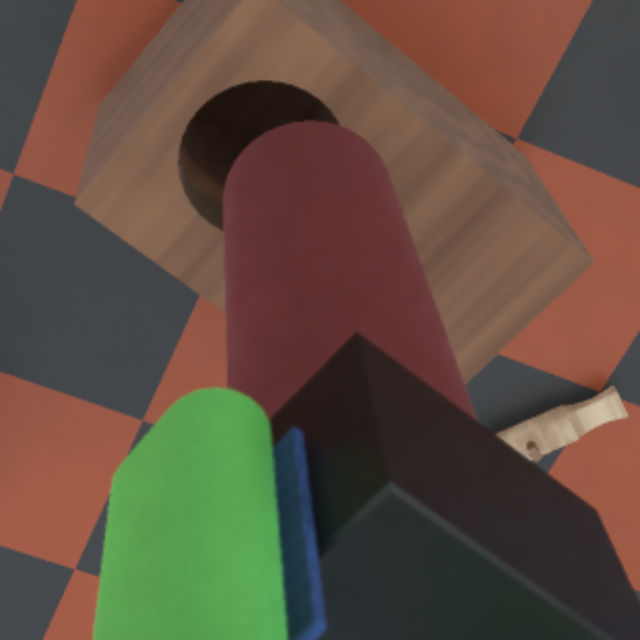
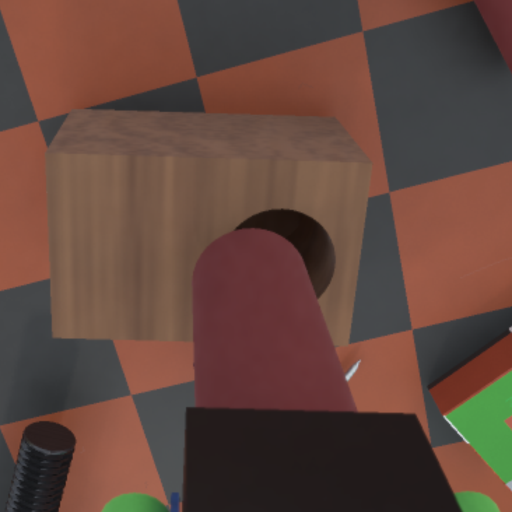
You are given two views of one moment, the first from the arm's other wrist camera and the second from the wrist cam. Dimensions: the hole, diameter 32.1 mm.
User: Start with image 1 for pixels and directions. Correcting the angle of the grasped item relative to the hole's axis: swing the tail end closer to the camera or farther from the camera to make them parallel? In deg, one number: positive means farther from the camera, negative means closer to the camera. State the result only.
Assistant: 0.0
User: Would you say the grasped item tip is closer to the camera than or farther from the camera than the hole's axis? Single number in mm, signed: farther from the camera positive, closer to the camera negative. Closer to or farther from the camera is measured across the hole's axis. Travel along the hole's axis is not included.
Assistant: 5
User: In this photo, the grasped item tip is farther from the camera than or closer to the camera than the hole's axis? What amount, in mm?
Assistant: 5 mm farther
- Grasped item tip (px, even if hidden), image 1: (306, 197)
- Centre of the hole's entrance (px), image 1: (262, 162)
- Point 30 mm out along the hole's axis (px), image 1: (269, 227)
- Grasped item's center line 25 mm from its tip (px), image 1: (317, 255)
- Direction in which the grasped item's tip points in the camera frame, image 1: [0.00, -0.43, 0.90]
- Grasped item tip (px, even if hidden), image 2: (248, 280)
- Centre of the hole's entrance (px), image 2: (277, 264)
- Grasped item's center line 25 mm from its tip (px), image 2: (256, 319)
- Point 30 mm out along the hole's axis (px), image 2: (290, 308)
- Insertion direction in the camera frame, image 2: [0.00, -0.43, 0.90]
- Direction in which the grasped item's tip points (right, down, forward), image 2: [0.01, -0.43, 0.90]
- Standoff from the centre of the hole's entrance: 8 mm
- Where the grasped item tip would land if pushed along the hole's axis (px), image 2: (246, 269)
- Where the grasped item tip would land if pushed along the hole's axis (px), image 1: (303, 181)
